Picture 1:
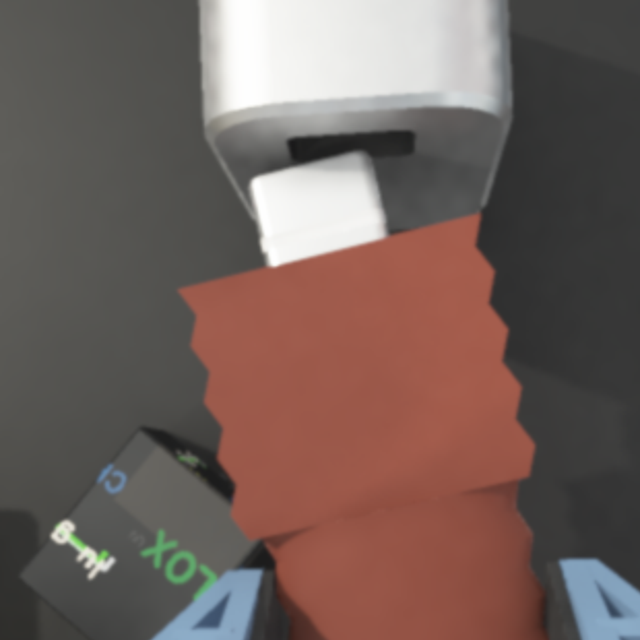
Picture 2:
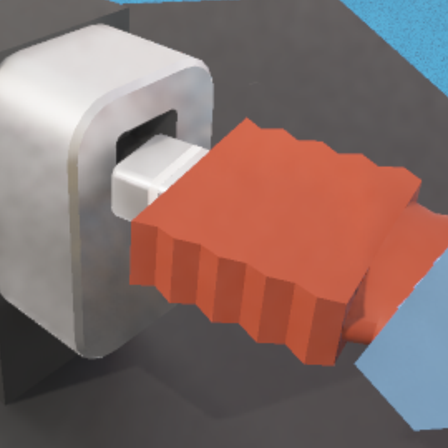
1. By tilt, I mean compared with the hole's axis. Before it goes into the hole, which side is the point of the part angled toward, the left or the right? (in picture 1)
It's angled toward the left.

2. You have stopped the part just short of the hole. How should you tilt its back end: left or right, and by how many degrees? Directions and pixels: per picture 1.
Left, 11.0°

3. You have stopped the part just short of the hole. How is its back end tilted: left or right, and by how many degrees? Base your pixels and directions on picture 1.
Right, 11.0°

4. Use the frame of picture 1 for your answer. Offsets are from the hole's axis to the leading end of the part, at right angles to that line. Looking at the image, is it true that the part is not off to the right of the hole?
Yes

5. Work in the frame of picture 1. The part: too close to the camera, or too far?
Too far

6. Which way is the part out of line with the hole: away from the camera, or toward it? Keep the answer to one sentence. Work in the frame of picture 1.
It is out of line away from the camera.

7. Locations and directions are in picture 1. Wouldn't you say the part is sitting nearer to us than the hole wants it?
No
